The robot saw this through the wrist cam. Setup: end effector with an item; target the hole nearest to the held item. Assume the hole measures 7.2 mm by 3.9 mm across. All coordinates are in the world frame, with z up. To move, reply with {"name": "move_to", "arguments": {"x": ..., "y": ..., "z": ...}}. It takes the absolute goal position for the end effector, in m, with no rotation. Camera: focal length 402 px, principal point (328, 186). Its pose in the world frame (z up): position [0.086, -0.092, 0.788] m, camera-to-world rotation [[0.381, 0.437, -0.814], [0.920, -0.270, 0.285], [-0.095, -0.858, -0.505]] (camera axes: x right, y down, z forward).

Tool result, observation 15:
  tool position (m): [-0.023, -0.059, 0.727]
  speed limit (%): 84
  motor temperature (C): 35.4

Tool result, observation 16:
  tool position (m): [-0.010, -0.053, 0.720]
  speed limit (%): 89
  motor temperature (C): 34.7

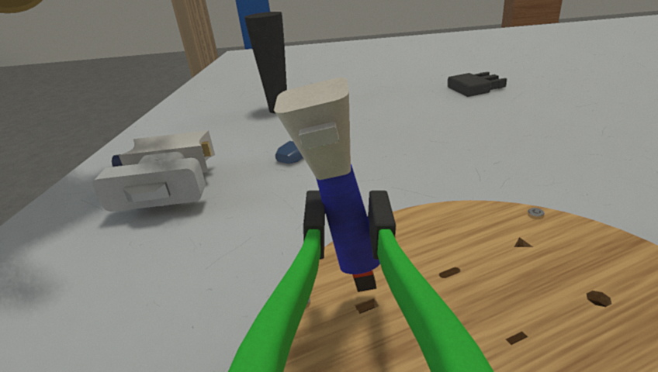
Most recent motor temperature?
34.7 C
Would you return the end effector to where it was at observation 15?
{"name": "move_to", "arguments": {"x": -0.023, "y": -0.059, "z": 0.727}}
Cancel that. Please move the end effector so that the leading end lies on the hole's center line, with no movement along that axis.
{"name": "move_to", "arguments": {"x": -0.007, "y": -0.055, "z": 0.720}}
